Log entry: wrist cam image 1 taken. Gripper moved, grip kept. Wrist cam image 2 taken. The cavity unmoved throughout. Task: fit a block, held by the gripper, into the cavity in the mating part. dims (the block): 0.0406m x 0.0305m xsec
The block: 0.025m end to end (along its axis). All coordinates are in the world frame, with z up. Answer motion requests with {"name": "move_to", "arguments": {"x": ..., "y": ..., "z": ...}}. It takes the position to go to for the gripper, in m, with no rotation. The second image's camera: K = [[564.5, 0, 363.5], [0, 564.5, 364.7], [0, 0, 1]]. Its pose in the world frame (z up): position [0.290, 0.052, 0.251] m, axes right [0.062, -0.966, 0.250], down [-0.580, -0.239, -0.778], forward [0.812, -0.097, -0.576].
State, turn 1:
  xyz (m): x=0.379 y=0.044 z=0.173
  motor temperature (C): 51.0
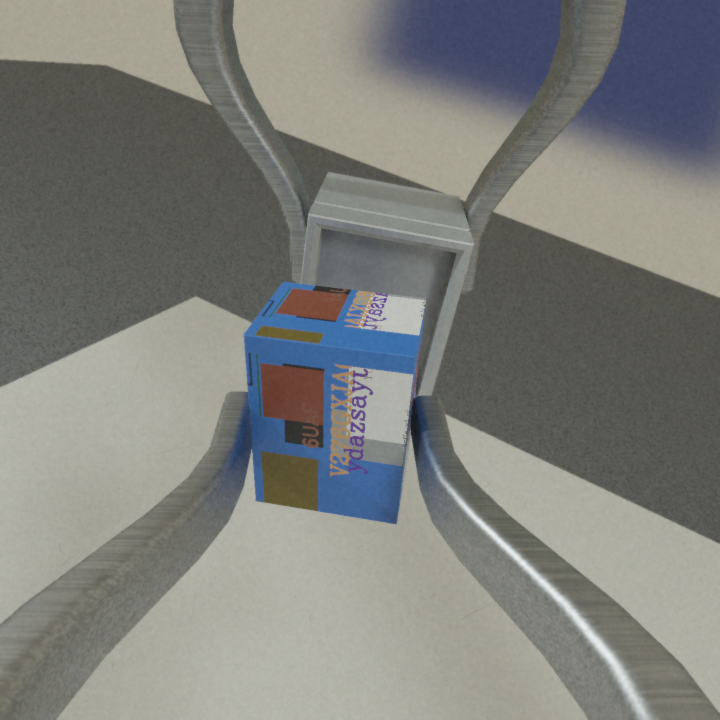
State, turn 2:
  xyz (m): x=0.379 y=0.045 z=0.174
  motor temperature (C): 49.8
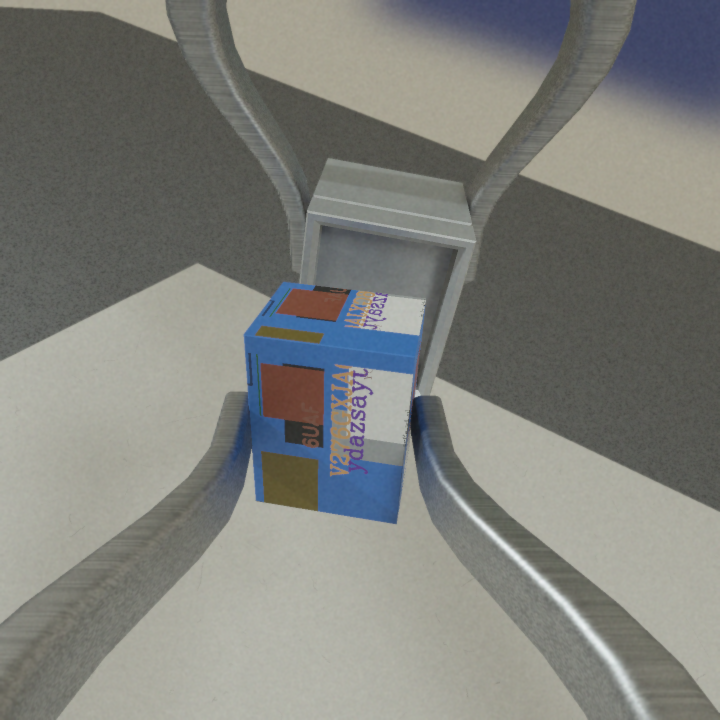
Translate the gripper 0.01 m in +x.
{"name": "move_to", "arguments": {"x": 0.389, "y": 0.045, "z": 0.174}}

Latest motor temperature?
49.8 C

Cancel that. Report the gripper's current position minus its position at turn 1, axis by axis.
x=0.000 y=0.001 z=0.001

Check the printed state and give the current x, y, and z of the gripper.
x=0.379 y=0.045 z=0.174
